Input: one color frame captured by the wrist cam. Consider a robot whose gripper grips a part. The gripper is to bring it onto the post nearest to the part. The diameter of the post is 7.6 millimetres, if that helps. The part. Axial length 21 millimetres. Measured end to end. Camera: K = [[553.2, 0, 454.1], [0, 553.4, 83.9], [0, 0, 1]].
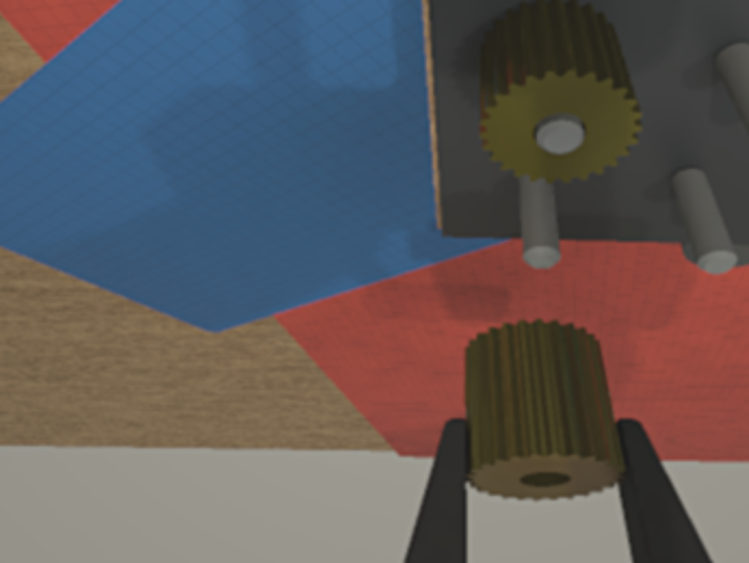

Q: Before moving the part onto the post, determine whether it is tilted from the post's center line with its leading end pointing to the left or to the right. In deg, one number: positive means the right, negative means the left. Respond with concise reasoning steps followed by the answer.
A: Leading end at (531, 351)
20 mm back along its center line: (544, 472)
If it were straight, that would be at (539, 472)
The difference has a component of 5.2 px to the right
At about 6.0 px/mm, that's 5.2 / 6.0 = 0.9 mm
Its rear end leans asin(0.9 / 20) = 3° that way, so its leading end points to the left
Final answer: -3
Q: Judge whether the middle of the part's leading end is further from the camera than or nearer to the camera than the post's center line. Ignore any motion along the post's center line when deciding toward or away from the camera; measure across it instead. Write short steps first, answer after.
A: Leading end at (531, 351), post at (542, 261)
Gap along the axis ≈ 13.9 mm
Pushed straight on, it lands at (527, 285)
Its miss has a component of 23.5 px further from the camera
Scale that way ≈ 2.57 px/mm
Offset = 23.5 / 2.57 = 9.1 mm
Final answer: further
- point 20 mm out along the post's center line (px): (551, 363)
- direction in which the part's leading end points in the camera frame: [0.00, -0.65, 0.76]
